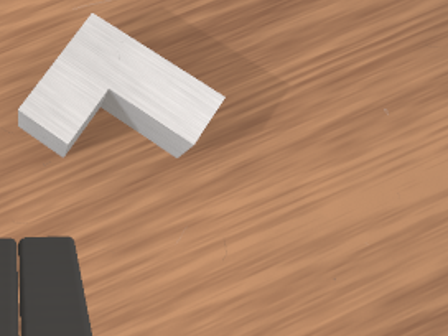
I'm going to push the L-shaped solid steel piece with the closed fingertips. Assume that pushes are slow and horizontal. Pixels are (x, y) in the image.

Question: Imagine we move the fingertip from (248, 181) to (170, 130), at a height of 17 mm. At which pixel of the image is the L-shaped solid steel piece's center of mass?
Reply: (112, 93)

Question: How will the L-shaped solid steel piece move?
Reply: It slides along with almost no turn.
